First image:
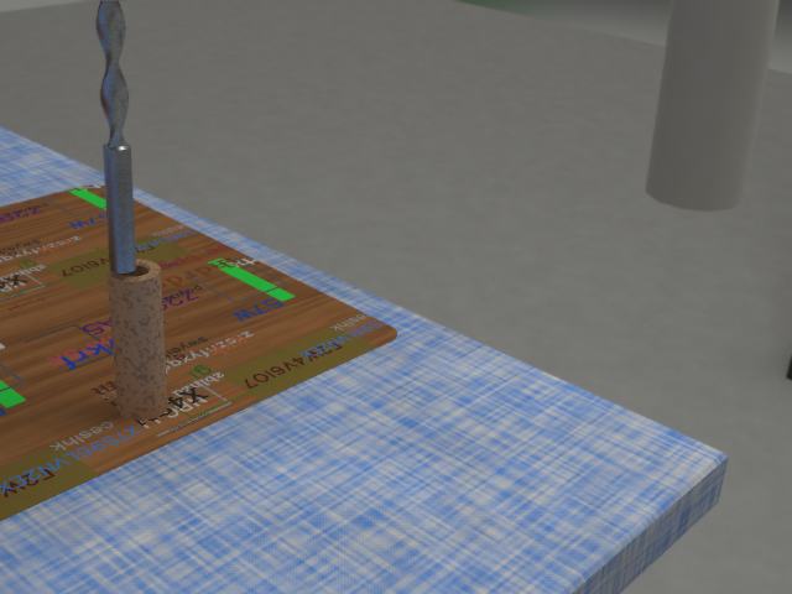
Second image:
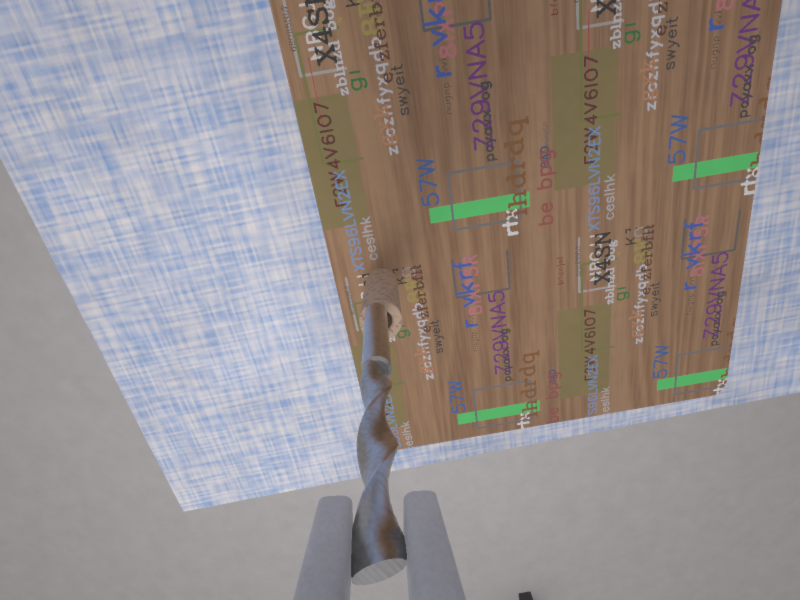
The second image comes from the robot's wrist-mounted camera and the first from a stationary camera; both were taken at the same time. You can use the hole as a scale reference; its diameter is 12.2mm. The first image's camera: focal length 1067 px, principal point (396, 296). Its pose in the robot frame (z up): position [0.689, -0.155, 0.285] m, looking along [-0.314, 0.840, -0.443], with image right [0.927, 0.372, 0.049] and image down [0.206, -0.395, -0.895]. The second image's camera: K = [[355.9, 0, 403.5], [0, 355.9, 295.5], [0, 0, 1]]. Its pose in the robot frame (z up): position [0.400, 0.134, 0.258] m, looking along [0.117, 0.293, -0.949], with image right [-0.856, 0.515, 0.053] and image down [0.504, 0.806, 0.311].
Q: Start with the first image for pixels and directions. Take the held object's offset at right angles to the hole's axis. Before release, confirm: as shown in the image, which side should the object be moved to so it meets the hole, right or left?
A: Right

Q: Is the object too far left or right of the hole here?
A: left
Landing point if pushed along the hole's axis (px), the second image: (375, 310)
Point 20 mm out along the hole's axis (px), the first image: (130, 226)

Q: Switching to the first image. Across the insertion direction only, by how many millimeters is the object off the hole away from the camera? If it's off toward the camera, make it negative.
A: -4.4 mm

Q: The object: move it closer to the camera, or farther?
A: Farther
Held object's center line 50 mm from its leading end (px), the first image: (117, 156)
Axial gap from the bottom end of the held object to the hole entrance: 0.19 cm
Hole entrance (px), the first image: (133, 269)
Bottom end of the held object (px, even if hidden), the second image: (375, 312)
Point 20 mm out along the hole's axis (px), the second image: (380, 337)

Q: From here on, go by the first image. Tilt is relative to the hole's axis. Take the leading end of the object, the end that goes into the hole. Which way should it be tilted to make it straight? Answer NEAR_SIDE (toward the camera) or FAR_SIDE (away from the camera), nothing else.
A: FAR_SIDE

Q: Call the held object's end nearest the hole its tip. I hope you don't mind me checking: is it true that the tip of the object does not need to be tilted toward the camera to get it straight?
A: Yes
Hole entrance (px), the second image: (380, 321)
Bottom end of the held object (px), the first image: (123, 270)
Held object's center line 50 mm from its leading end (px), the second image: (376, 363)
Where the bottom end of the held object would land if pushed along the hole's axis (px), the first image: (123, 274)

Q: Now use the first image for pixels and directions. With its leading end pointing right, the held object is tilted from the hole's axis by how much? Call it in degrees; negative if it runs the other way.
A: -1.0

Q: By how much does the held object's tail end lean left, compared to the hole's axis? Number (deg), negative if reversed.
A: -1.0

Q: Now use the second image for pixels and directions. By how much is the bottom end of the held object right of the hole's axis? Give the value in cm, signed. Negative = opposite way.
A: -0.27

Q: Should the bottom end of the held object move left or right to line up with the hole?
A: Right
